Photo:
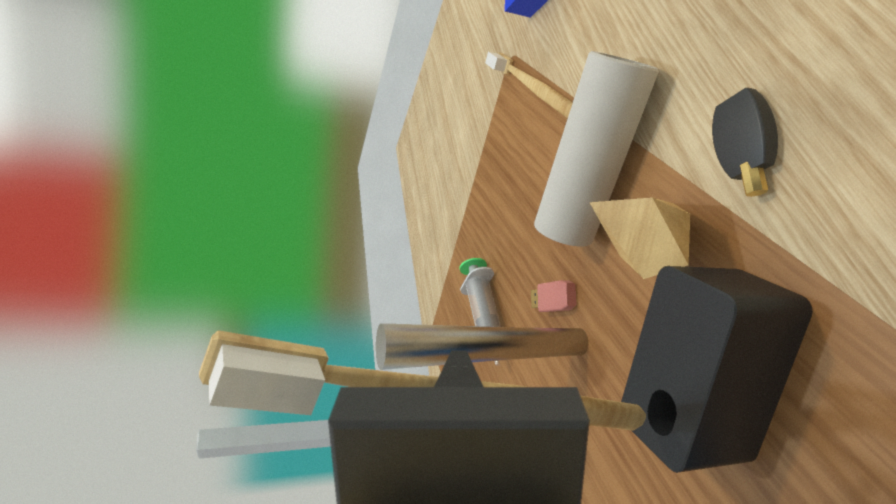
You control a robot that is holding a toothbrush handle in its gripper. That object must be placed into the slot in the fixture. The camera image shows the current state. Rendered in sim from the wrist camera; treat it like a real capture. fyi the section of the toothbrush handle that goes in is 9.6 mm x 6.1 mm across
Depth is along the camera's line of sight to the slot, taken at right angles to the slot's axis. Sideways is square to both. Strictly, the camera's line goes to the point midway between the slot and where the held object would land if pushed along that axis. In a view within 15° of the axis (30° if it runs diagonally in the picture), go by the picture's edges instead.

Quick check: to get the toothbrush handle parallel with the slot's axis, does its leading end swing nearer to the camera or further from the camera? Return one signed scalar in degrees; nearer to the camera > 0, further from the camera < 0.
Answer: 14
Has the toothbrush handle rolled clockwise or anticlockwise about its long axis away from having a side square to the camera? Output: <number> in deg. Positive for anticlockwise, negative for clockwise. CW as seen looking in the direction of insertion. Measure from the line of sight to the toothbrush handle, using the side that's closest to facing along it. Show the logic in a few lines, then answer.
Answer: Across its leading end, its midline runs from [637, 425] to [644, 411]
Square to the camera, that would run from [640, 426] to [640, 410]
So it's rolled about 29° clockwise
So: -29
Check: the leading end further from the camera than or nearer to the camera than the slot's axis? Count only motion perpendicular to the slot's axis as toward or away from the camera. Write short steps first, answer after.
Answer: Leading end at [640, 418], slot at [661, 412]
Gap along the axis ≈ 9.4 mm
Pushed straight in, it lands at [660, 416]
Its miss has a component of 1.7 px further from the camera
Scale that way ≈ 1.91 px/mm
Offset = 1.7 / 1.91 = 0.9 mm
So: further
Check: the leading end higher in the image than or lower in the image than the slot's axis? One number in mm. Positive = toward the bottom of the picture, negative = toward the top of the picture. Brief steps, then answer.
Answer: Leading end at [640, 418], slot at [661, 412]
Gap along the axis ≈ 9.4 mm
Pushed straight in, it lands at [660, 416]
Its miss has a component of 3.9 px toward the bottom of the picture
Scale that way ≈ 2.88 px/mm
Offset = 3.9 / 2.88 = 1.4 mm
So: 1.4
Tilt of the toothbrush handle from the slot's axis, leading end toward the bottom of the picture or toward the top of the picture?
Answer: down
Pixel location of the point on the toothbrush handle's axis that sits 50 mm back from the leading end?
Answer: [539, 404]
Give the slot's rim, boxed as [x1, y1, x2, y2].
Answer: [647, 389, 676, 435]
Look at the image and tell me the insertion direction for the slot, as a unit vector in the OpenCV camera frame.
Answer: [0.93, 0.05, 0.36]
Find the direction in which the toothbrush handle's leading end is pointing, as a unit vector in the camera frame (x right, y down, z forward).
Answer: [0.82, 0.26, 0.51]
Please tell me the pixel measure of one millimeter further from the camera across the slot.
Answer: 1.9
